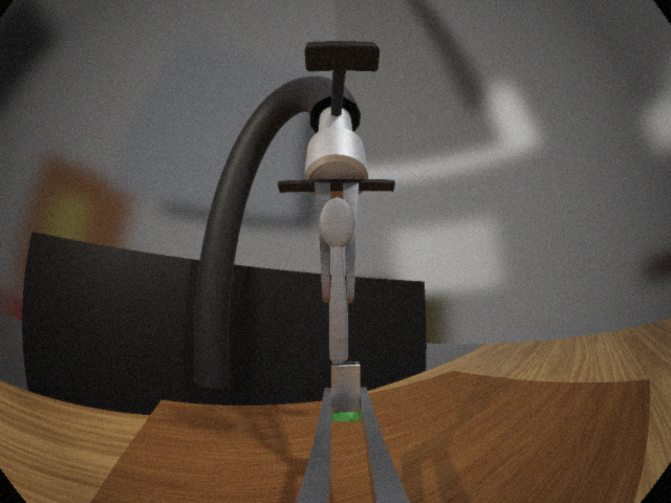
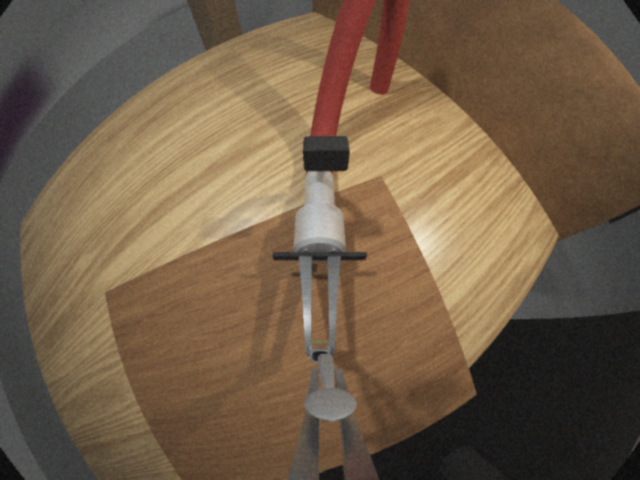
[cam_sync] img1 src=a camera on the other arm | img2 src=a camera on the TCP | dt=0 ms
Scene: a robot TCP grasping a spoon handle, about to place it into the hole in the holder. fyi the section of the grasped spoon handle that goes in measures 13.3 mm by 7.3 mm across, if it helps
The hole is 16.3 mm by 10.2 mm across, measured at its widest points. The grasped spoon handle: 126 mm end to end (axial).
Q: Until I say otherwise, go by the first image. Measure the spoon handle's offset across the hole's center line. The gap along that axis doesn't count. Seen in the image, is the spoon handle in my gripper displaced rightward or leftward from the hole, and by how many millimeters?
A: Leftward, 4.7 mm
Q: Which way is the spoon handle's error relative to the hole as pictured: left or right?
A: Left
